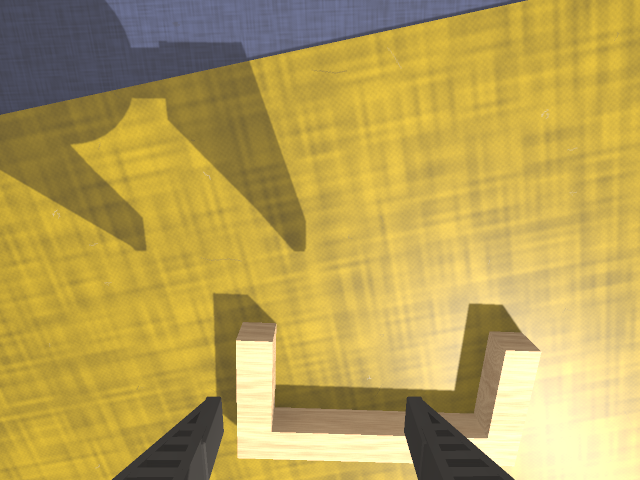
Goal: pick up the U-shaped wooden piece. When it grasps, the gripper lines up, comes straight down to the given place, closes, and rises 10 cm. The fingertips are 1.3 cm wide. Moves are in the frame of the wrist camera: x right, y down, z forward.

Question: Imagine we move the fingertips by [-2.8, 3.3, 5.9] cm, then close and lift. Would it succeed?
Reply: No

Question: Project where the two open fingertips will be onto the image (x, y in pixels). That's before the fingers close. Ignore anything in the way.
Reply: [198, 426] and [327, 426]
